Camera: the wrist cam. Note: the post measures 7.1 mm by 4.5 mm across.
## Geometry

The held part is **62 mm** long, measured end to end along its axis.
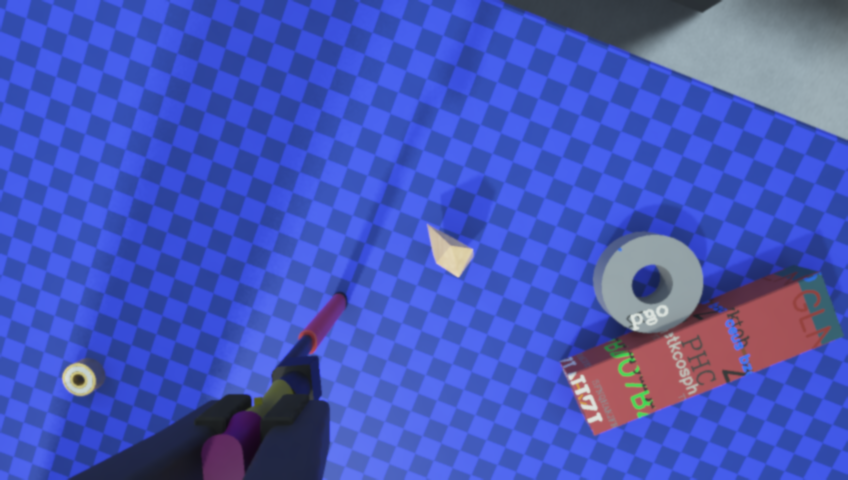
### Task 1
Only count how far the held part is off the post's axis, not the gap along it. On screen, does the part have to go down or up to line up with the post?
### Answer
Down

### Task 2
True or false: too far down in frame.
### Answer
False

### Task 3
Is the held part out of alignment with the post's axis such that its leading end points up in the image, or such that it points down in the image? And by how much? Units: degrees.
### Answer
8° down

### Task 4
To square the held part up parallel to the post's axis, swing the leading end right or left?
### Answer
Right

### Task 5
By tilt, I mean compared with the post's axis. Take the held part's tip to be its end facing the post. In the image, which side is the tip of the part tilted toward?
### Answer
Left

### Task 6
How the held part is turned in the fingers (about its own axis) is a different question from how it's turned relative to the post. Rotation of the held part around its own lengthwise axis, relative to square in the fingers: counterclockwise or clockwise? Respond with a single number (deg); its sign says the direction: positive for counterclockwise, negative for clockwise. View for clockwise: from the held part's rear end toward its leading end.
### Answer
5

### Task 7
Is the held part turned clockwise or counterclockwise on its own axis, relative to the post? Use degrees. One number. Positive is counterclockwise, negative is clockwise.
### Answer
5

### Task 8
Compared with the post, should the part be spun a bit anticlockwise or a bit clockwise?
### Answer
clockwise
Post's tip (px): [277, 380]
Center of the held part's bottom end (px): [304, 376]
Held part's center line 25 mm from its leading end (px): [281, 403]
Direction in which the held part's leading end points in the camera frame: [0.00, 0.00, 1.00]
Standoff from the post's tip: 1 mm
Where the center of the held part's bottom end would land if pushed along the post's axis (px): [305, 375]
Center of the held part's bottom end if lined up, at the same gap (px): [276, 382]
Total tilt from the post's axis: 8°
